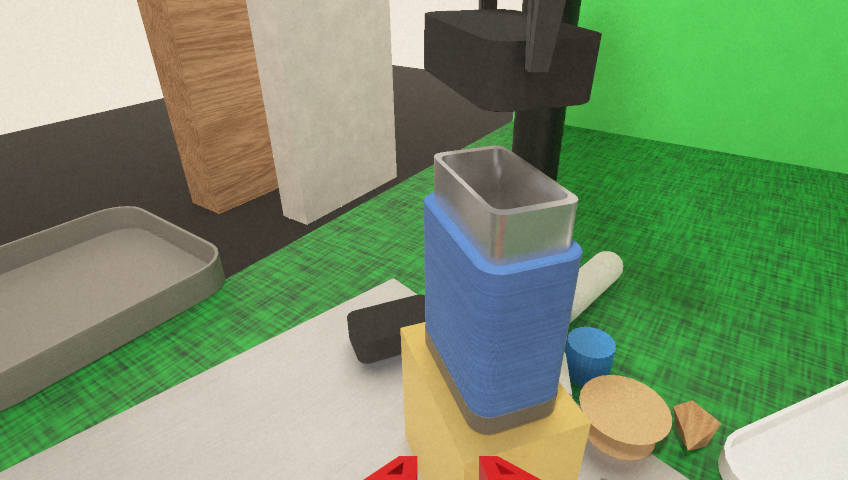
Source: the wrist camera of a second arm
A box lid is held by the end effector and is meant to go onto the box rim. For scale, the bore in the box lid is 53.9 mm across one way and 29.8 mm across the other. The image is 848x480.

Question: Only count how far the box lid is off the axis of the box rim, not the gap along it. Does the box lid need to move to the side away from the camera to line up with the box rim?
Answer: No
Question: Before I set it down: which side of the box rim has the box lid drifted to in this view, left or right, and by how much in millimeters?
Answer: Left, 2.3 millimeters
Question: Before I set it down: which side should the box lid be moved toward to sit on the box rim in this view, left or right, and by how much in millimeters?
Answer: Right, 2.3 millimeters
